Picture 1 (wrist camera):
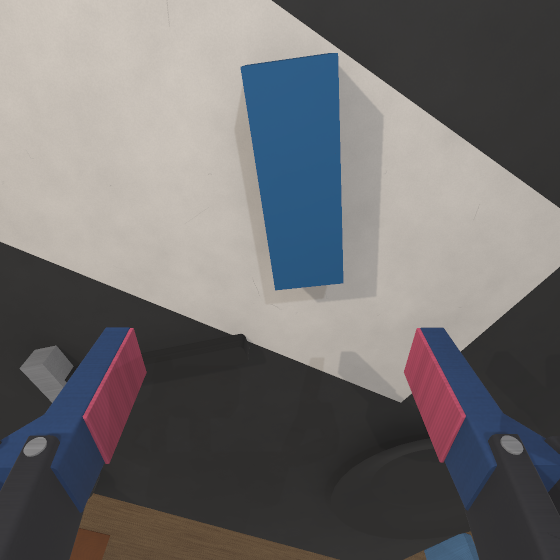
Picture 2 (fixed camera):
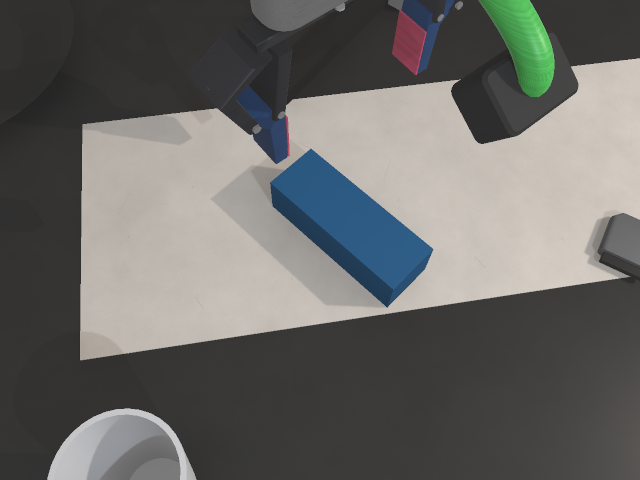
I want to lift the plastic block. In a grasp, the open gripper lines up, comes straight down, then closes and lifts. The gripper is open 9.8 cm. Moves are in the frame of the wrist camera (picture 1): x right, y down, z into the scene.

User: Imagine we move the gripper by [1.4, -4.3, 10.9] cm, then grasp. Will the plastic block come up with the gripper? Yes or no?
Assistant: Yes
